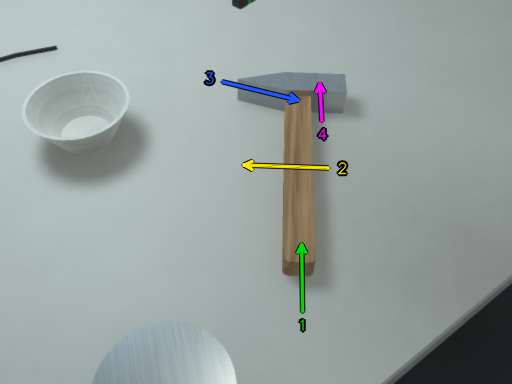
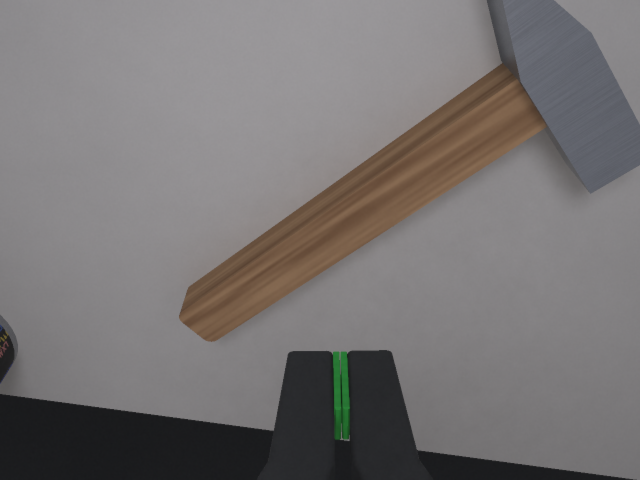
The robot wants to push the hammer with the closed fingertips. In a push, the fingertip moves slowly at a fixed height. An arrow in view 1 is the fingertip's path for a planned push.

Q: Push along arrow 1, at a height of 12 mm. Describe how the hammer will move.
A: It slides along with almost no turn.
